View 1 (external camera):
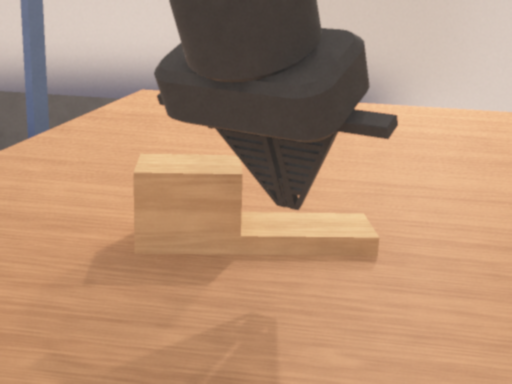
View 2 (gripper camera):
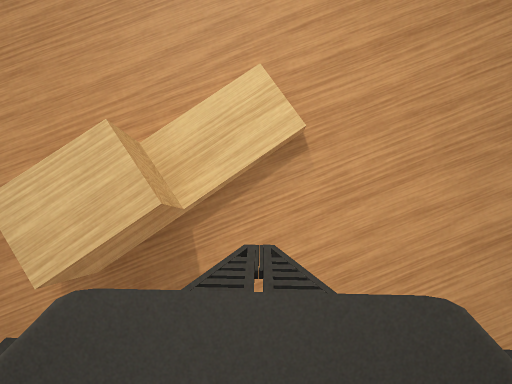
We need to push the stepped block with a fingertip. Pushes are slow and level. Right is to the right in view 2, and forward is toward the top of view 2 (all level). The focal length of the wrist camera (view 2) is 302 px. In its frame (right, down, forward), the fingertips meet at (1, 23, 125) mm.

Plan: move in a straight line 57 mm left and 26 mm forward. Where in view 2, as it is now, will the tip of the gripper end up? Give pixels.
(125, 186)

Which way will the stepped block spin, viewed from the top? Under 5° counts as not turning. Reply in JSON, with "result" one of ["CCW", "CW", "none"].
{"result": "none"}
